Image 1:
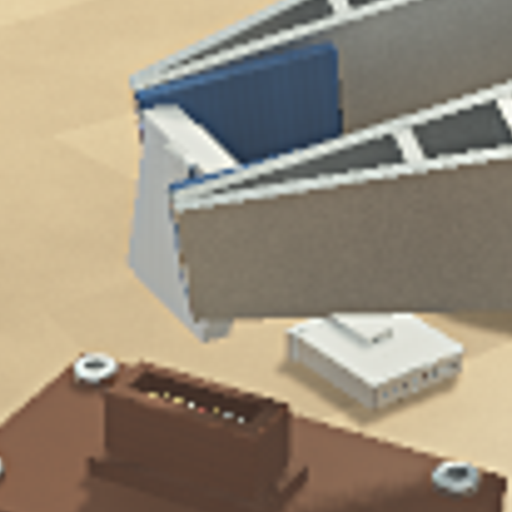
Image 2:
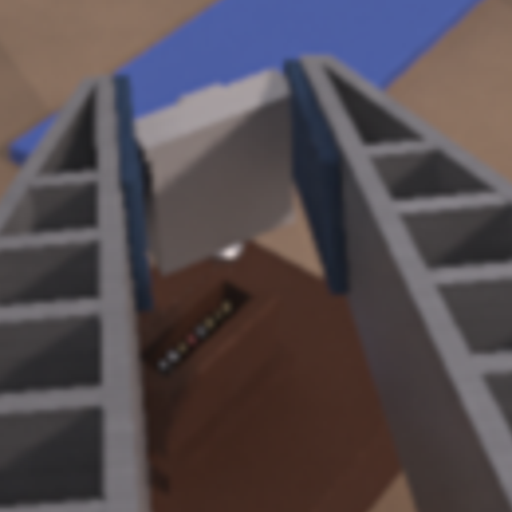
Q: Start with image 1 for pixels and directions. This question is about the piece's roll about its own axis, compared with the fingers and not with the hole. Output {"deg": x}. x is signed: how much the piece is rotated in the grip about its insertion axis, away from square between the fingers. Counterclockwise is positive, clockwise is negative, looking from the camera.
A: {"deg": 21}
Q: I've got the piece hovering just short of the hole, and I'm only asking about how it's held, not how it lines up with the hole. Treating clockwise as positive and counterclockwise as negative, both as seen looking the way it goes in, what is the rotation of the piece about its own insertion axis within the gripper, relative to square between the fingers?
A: -21°
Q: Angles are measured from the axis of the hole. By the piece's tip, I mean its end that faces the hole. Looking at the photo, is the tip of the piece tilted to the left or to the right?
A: To the left.
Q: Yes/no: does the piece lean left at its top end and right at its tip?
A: no
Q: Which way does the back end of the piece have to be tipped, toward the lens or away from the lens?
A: Away from the lens
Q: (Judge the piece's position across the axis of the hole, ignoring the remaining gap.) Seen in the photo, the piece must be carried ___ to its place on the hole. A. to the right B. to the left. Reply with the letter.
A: A
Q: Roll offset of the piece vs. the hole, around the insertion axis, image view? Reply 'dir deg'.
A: cw 26
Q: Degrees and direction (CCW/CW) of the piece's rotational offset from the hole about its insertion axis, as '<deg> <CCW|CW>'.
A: 26 CW
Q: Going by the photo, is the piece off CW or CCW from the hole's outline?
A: It's off 26° CW.
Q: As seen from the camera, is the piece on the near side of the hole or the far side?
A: far
